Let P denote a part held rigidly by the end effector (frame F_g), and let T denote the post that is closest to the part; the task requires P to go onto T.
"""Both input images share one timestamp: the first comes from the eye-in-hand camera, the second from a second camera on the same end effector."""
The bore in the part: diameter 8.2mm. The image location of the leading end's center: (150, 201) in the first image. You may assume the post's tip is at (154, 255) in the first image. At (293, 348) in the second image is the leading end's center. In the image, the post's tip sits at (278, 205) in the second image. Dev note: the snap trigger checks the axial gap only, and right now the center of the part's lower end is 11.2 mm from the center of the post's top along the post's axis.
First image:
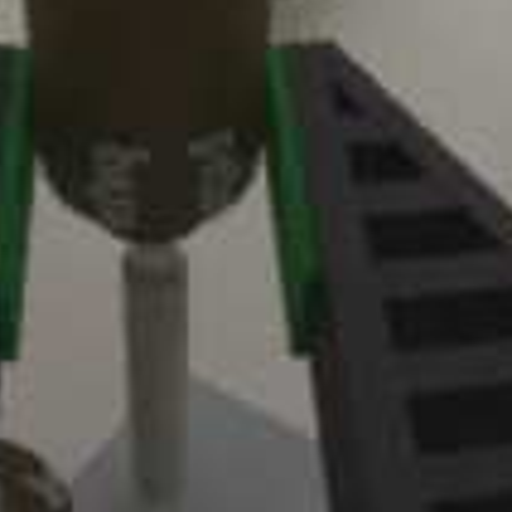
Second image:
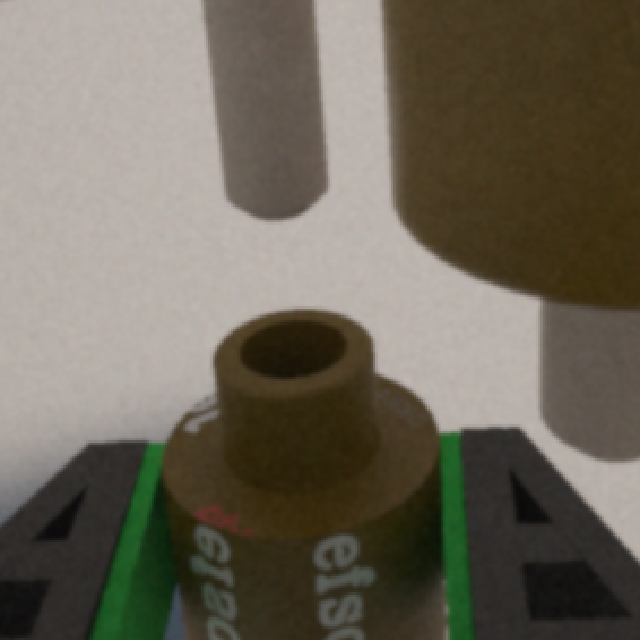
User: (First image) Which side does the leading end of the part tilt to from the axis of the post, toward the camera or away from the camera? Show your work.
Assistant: Leading end at (150, 201)
20 mm back along its center line: (148, 63)
If it were straight, that would be at (147, 56)
The difference has a component of 7.6 px toward the camera
At about 7.09 px/mm, that's 7.6 / 7.09 = 1.1 mm
Its back end leans asin(1.1 / 20) = 3° that way, so its leading end points away from the camera
Answer: Away

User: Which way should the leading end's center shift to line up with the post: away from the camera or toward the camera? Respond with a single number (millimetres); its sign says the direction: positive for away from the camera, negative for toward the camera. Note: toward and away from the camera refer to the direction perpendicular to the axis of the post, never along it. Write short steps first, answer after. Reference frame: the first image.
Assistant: The first image: leading end at (150, 201), post at (154, 255)
The second image: leading end at (293, 348), post at (278, 205)
Let g be the gap along the axis, d the offset away from the first image's camera, and s the offset to the right in the first image
s ≈ -0.3 mm
In the first image it looks 5.7 mm out along the axis: 0.63 g + 0.77 d = 5.7
In the second image it looks 10.8 mm out along the axis: 0.89 g - 0.46 d - 0.07 s = 10.8
Solving: g = 11.2 mm, d = -1.8 mm
Answer: 1.8
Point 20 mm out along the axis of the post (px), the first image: (152, 128)
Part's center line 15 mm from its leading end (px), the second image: (307, 510)
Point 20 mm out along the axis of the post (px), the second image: (300, 426)
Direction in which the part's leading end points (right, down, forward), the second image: [-0.04, -0.93, -0.35]
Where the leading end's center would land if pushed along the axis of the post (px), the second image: (280, 217)
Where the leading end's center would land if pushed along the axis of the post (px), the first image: (151, 267)

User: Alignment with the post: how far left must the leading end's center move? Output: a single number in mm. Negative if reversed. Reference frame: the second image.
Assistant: 0.0
